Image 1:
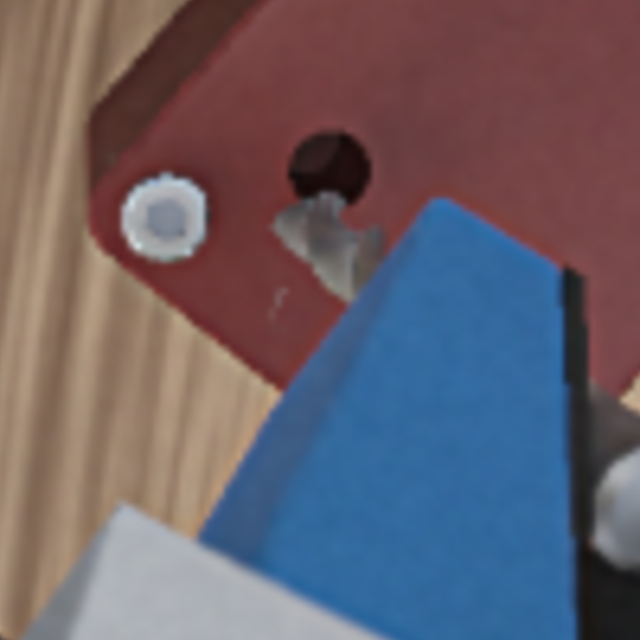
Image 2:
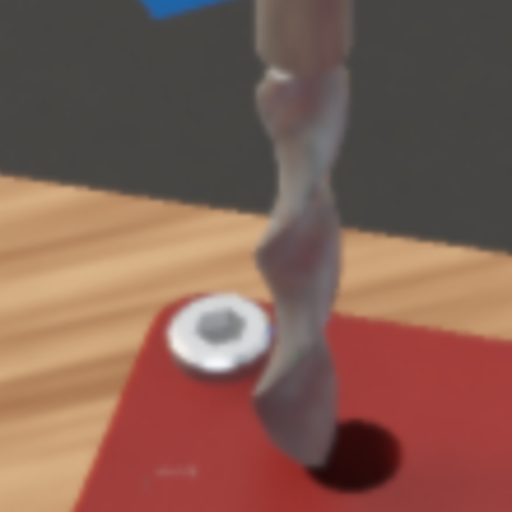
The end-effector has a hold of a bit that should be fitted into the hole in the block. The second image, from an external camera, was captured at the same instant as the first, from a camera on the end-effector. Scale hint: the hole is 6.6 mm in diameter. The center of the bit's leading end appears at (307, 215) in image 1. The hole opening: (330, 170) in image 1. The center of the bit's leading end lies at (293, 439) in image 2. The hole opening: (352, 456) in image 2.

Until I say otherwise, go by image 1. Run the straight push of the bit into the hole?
No. Swing the bit's tail end 4.5 degrees left, pivoting on its leading end. Move the bit 2 mm right and 3 mm up in the image. Then guide it straight in.
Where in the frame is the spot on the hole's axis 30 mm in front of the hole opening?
(403, 260)
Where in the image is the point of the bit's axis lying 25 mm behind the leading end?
(391, 289)
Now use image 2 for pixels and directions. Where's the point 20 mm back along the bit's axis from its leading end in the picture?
(298, 231)
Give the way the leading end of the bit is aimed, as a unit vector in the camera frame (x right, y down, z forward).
[-0.10, 0.74, 0.67]
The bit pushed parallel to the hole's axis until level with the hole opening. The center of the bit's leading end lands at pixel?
(294, 454)
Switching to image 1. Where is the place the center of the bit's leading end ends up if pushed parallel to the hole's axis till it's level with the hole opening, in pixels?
(304, 211)
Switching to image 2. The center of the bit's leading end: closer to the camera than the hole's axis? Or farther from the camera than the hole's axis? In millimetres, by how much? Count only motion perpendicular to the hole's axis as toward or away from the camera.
1 mm farther
